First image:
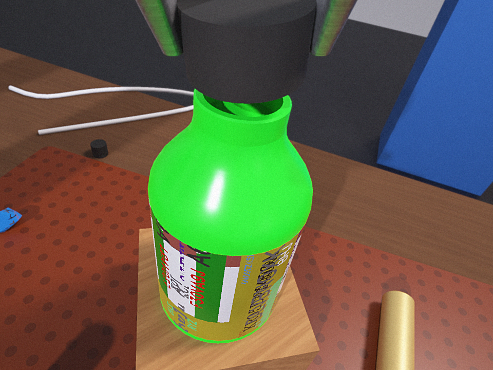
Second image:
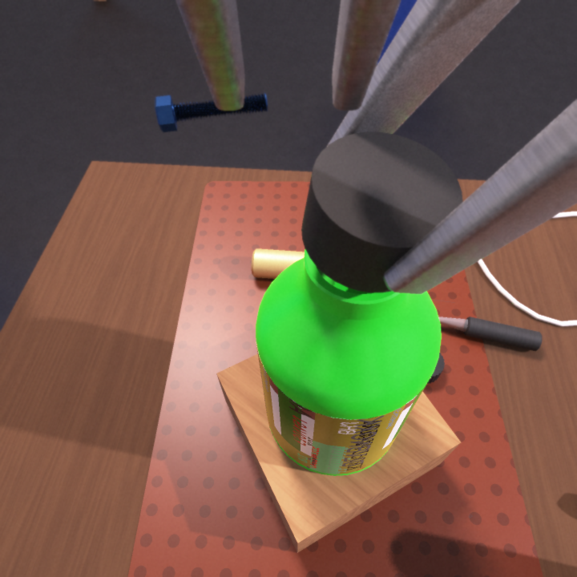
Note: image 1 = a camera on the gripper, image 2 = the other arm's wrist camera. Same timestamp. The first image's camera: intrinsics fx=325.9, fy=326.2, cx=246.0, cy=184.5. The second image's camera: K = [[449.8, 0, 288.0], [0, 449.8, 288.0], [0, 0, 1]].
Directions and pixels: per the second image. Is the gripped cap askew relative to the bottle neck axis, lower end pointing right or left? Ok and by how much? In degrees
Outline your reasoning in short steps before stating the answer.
Lower end at (366, 236)
20 mm back along its center line: (384, 193)
If it were straight, that would be at (375, 188)
The difference has a component of 9.1 px right
At about 3.59 px/mm, that's 9.1 / 3.59 = 2.5 mm
Its back end leans asin(2.5 / 20) = 7° that way, so its lower end points left
So: 7° left
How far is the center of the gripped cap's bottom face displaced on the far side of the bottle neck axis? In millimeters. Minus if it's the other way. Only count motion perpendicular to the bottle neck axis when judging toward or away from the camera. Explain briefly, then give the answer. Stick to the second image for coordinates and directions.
The second image: lower end at (366, 236), bottle neck at (359, 256)
The first image: lower end at (246, 70), bottle neck at (243, 95)
Let g be the gap along the axis, d the offset away from the second image's camera, and s the offset to the right in the second image
s ≈ 1.1 mm
In the second image it looks 6.8 mm out along the axis: 0.65 g + 0.76 d = 6.8
In the first image it looks 8.3 mm out along the axis: 0.89 g - 0.2 d - 0.41 s = 8.3
Solving: g = 9.9 mm, d = 0.5 mm
So: 0.5
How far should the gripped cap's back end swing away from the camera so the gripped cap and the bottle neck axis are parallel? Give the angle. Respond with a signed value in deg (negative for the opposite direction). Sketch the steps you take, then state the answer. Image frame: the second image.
Lower end at (366, 236)
20 mm back along its center line: (384, 193)
If it were straight, that would be at (375, 188)
The difference has a component of 3.3 px towards the camera
At about 2.41 px/mm, that's 3.3 / 2.41 = 1.4 mm
Its back end leans asin(1.4 / 20) = 4° that way, so its lower end points away from the camera
So: 4
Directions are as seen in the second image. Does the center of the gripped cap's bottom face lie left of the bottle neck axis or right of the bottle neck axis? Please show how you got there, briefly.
Lower end at (366, 236), bottle neck at (359, 256)
Gap along the axis ≈ 10.0 mm
Pushed straight on, it lands at (362, 256)
Its miss has a component of 3.2 px right
Scale that way ≈ 3.0 px/mm
Offset = 3.2 / 3.0 = 1.1 mm
So: right
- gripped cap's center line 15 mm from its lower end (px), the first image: (246, 27)
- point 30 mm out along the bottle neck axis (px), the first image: (254, 8)
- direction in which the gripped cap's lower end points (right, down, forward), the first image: [0.00, 0.68, 0.73]
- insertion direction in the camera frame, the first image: [-0.12, 0.73, 0.67]
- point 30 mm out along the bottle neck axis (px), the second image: (371, 188)
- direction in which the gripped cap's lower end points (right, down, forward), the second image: [-0.09, 0.50, 0.86]
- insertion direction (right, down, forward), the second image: [0.01, 0.58, 0.81]
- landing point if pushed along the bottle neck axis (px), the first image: (243, 96)
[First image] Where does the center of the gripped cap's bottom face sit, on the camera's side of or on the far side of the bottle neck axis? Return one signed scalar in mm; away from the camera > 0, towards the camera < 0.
-1.2
